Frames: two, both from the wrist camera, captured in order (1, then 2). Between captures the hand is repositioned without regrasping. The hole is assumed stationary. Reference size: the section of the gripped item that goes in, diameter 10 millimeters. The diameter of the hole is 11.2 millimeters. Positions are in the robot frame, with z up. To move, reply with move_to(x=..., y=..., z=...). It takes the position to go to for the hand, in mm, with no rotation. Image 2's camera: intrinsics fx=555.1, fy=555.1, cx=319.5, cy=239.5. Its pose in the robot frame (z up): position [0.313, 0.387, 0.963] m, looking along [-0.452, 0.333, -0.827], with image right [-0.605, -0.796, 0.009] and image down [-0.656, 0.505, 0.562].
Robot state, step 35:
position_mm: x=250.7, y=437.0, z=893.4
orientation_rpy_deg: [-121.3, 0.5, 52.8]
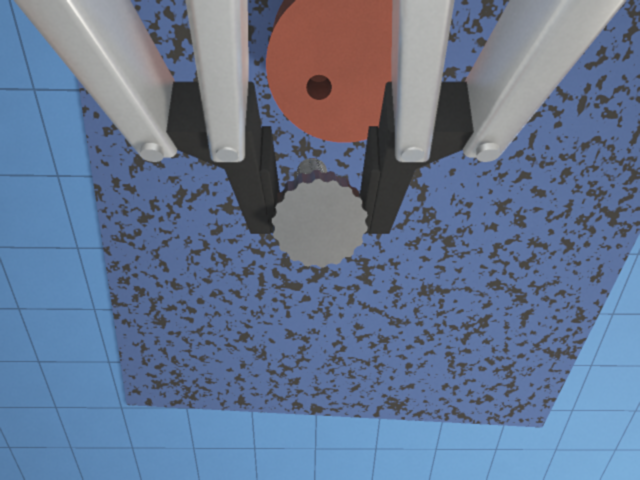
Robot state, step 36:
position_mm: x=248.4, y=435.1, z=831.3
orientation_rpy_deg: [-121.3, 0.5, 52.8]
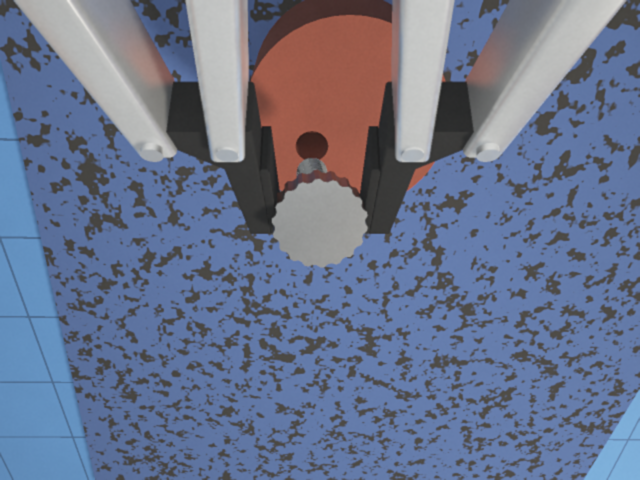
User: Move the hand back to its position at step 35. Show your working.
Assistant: Now at x=248.4, y=435.1, z=831.3
Move by x=2.3, y=1.9, z=62.1
x: 248.4 + 2.3 = 250.7
y: 435.1 + 1.9 = 437.0
z: 831.3 + 62.1 = 893.4
Answer: move_to(x=250.7, y=437.0, z=893.4)

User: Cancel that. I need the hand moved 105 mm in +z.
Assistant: move_to(x=248.4, y=435.1, z=936.3)
